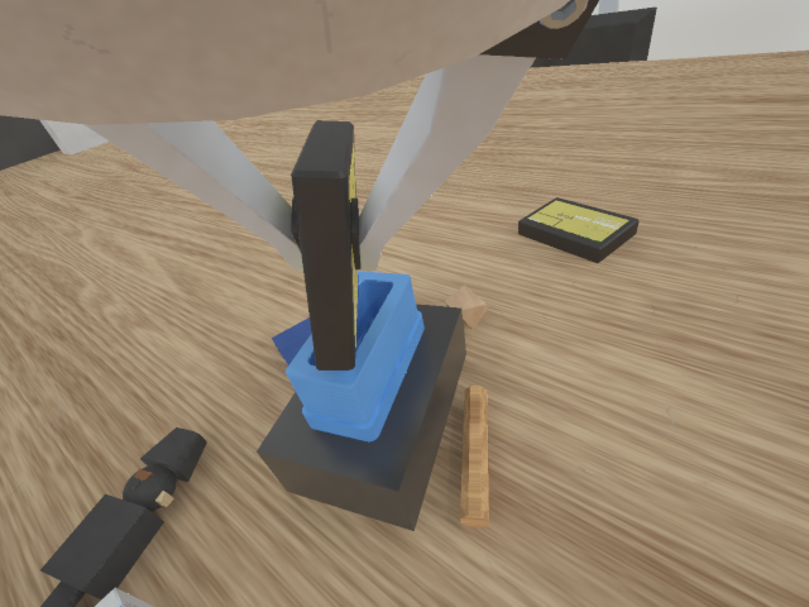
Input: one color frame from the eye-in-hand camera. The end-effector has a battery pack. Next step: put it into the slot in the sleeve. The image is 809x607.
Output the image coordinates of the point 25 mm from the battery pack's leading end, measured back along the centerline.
(336, 277)
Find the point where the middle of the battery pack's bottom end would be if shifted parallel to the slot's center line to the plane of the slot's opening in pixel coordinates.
(342, 332)
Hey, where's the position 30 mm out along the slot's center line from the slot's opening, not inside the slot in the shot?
(335, 265)
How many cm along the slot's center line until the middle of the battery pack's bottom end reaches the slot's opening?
0.46 cm
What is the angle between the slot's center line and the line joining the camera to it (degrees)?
51
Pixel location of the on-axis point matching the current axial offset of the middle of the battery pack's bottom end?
(351, 311)
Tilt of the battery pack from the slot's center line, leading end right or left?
Left
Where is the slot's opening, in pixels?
(354, 318)
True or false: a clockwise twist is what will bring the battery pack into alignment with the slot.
True
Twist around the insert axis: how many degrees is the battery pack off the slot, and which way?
23°, counterclockwise
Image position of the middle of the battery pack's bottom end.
(339, 325)
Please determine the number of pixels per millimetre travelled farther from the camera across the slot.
1.4
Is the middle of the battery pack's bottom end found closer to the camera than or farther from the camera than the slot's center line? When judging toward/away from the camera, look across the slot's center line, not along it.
Closer
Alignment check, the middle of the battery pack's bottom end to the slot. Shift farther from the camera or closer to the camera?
Farther
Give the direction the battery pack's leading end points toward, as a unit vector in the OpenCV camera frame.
[-0.05, 0.79, 0.62]
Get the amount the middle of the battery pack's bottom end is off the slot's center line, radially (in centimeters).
0.96
